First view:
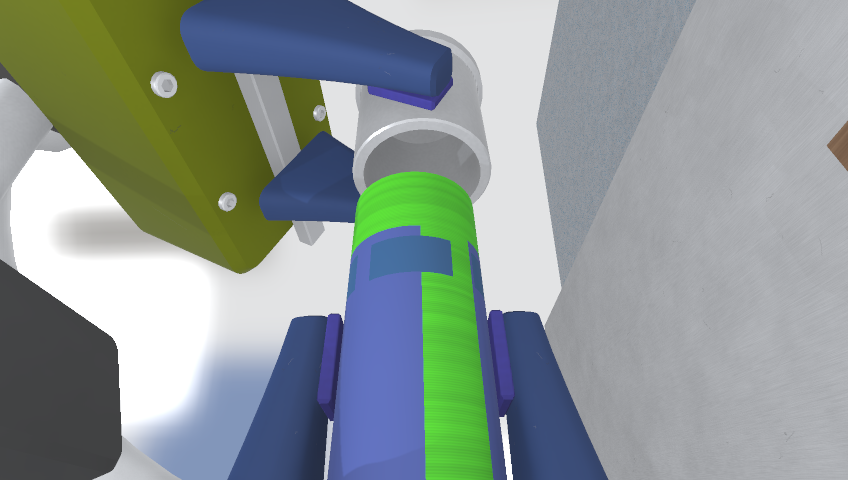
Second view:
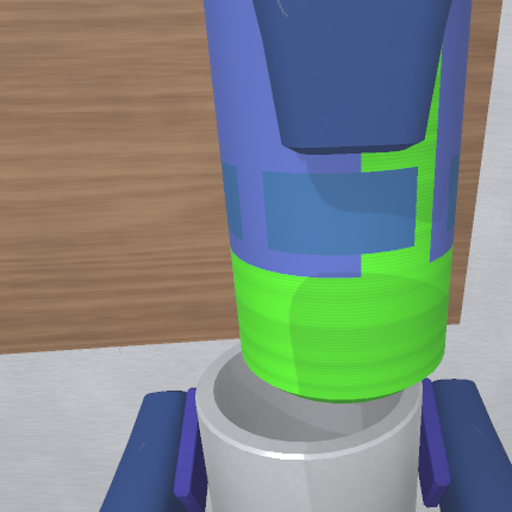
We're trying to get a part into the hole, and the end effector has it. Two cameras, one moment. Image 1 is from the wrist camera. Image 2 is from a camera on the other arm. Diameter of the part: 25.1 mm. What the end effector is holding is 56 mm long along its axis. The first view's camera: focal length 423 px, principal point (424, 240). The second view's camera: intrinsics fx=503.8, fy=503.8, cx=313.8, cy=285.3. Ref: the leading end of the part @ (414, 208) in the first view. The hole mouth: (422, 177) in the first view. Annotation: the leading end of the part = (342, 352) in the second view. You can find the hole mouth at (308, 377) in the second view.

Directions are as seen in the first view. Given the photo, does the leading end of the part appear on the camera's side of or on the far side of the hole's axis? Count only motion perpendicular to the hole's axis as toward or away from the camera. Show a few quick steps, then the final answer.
The first view: tip at (414, 208), hole at (422, 177)
The second view: tip at (342, 352), hole at (308, 377)
Let g be the gap along the axis, d the offset away from the first view's camera, and s the offset to the right in the first view
s ≈ -1.8 mm
In the first view it looks 6.6 mm out along the axis: 0.68 g + 0.73 d + 0.01 s = 6.6
In the second view it looks 4.4 mm across the axis (right is positive): 1.0 d + 0.02 s = 4.4
Solving: g = 5.0 mm, d = 4.4 mm
Final answer: Far side
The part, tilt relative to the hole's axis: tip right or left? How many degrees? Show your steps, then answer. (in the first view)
Tip at (414, 208)
50 mm back along its center line: (417, 461)
If it were straight, that would be at (419, 461)
The difference has a component of 2.7 px left
At about 6.89 px/mm, that's 2.7 / 6.89 = 0.4 mm
Its tail end leans asin(0.4 / 50) = 0° that way
Final answer: 0°
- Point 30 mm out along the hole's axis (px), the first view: (426, 297)
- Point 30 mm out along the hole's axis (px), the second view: (297, 149)
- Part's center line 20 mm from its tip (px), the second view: (339, 197)
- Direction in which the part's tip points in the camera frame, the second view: [0.04, 0.91, 0.40]
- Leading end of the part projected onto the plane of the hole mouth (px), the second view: (342, 384)
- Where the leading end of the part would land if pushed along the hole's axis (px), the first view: (414, 192)
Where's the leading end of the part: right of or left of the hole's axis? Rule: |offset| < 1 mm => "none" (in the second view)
Right
